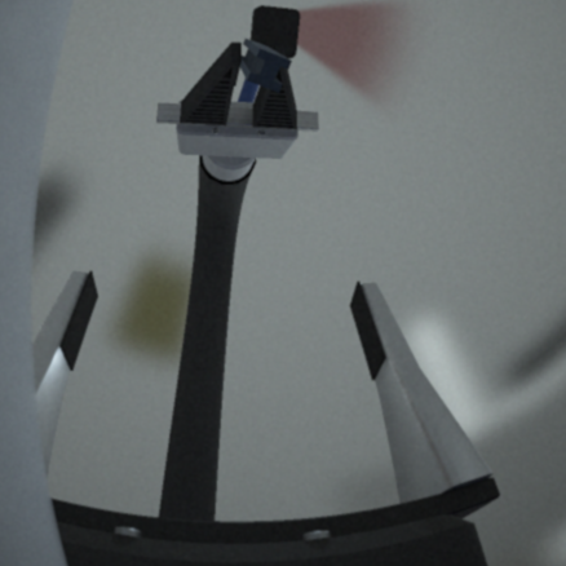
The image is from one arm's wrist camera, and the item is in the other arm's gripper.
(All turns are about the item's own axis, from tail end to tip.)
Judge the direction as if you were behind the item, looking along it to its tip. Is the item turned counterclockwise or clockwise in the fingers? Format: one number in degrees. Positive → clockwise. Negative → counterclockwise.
-16

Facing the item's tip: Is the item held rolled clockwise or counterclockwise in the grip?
clockwise
